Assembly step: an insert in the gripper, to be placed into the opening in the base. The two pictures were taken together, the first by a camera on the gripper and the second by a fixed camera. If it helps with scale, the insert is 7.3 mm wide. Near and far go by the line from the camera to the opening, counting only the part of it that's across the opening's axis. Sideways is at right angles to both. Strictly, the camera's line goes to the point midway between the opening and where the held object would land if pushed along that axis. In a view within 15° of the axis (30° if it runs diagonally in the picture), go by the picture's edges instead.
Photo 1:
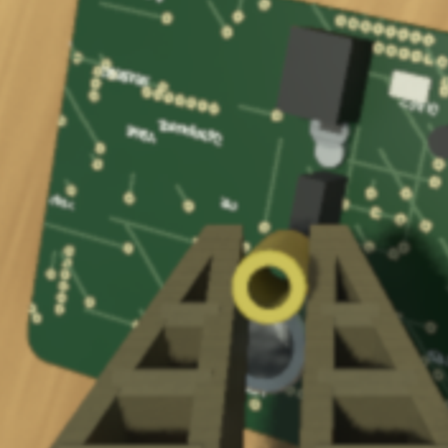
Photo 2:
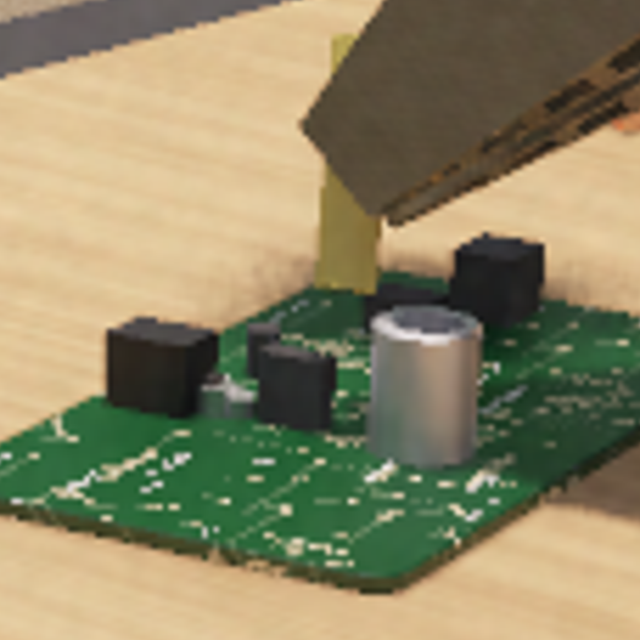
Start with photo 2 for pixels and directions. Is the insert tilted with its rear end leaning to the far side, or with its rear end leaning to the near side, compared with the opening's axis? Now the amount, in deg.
Far side, 20 degrees
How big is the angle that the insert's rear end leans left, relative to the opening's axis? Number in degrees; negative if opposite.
-1
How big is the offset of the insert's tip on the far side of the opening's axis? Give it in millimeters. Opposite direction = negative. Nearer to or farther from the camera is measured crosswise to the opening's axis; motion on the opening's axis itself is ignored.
+6.5
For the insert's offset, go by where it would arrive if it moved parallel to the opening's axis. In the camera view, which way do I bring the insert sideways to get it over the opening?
To the right
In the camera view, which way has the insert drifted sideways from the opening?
To the left
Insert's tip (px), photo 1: (286, 260)
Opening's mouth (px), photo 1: (261, 344)
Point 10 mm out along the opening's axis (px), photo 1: (226, 362)
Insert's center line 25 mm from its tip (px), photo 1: (272, 282)
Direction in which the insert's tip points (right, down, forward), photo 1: [0.00, -0.05, 1.00]
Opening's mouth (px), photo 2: (427, 322)
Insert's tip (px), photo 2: (345, 290)
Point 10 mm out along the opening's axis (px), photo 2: (432, 237)
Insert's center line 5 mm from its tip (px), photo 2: (348, 246)
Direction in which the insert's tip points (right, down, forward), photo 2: [-0.08, 1.00, -0.05]
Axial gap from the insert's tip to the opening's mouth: 1.4 mm
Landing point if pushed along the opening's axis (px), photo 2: (344, 302)
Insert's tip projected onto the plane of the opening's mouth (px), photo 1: (290, 258)
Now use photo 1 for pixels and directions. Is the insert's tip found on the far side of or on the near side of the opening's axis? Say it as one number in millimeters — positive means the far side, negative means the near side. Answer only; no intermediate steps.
-8.2
